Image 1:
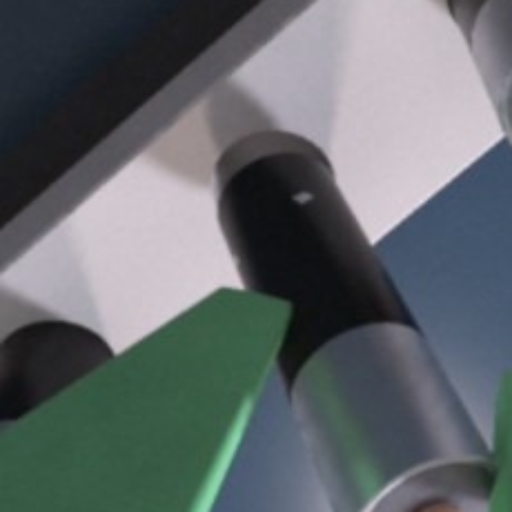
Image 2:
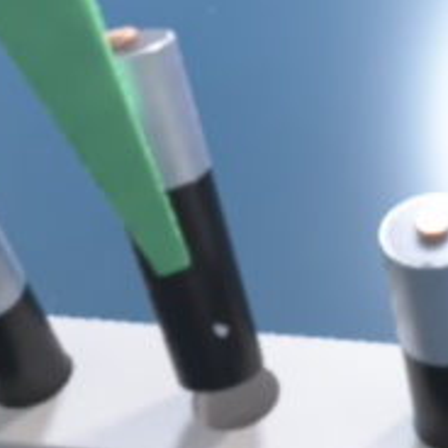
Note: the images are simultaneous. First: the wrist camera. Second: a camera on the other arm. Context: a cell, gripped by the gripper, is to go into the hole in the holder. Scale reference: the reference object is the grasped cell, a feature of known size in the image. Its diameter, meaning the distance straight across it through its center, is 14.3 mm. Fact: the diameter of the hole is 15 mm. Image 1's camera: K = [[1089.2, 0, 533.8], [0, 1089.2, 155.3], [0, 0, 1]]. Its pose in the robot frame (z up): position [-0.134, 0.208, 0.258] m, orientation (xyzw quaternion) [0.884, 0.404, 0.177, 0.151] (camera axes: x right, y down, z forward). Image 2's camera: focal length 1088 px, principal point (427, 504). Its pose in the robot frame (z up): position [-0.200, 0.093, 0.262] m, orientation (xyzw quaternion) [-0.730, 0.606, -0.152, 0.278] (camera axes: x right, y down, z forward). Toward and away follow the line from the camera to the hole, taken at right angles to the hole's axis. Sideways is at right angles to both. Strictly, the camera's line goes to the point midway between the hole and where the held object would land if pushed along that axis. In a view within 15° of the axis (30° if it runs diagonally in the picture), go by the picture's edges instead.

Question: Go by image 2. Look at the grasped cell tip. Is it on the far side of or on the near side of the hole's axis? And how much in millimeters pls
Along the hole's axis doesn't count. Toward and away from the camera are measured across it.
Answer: Far side, 0.3 mm
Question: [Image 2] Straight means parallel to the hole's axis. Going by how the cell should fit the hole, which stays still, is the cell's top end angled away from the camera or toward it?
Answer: The top end is angled 17 degrees away from the camera.
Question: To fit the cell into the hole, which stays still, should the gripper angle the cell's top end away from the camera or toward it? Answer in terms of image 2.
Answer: Angle the top end 17 degrees toward the camera.
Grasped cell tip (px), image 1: (277, 203)
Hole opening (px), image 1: (274, 186)
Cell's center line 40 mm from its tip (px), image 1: (391, 439)
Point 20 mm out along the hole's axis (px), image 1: (270, 267)
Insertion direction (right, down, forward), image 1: [-0.19, -0.41, 0.89]
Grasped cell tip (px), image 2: (221, 371)
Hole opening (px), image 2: (235, 396)
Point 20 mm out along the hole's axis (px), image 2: (201, 306)
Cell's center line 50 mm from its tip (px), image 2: (120, 43)
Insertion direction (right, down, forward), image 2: [0.11, 0.59, 0.80]
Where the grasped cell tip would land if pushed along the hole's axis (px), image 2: (231, 396)
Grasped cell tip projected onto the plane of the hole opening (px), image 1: (278, 181)
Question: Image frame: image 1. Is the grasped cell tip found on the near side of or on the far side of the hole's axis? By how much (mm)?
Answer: Near side, 0.6 mm
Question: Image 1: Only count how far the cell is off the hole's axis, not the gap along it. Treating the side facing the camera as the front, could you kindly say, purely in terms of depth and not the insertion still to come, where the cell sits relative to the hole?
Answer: In front of it
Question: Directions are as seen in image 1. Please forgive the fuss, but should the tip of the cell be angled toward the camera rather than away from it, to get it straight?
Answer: No
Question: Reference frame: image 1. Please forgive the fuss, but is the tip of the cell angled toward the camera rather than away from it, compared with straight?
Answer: Yes
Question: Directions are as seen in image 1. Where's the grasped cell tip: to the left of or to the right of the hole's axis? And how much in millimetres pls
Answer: Right, 0.5 mm
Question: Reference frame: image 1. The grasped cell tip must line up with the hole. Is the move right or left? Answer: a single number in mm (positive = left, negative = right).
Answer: 0.5
